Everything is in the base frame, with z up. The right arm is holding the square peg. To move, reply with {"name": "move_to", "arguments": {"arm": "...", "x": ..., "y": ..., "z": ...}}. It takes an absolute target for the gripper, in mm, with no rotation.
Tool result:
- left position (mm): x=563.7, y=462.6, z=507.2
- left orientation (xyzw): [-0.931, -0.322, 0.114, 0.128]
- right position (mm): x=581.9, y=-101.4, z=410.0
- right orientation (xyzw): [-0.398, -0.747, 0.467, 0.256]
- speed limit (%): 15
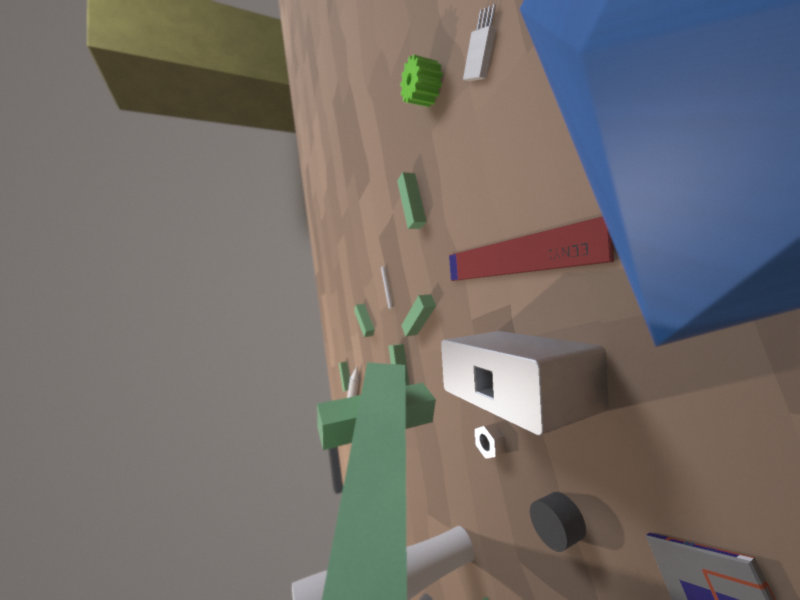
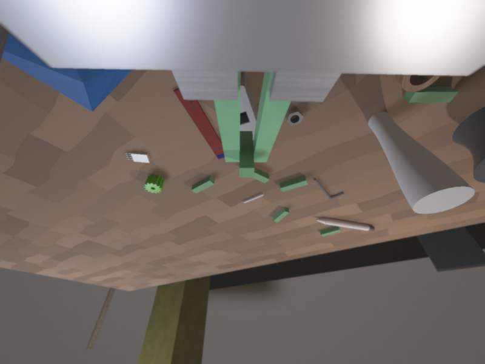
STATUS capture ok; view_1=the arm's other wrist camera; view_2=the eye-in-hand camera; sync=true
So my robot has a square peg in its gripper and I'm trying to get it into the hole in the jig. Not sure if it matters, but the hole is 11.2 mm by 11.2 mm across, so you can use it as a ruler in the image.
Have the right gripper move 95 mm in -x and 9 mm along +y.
{"name": "move_to", "arguments": {"arm": "right", "x": 486.9, "y": -92.4, "z": 410.0}}
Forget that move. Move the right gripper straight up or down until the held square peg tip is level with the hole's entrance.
{"name": "move_to", "arguments": {"arm": "right", "x": 581.9, "y": -101.4, "z": 383.2}}
